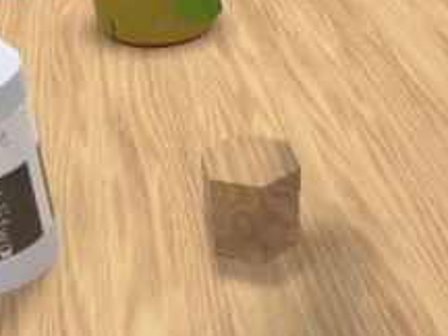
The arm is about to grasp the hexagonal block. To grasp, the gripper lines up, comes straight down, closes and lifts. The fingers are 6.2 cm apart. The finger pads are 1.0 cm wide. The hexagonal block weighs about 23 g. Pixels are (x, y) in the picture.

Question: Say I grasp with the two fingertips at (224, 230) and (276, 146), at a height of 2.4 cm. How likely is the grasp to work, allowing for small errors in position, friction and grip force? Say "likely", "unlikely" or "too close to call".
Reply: likely
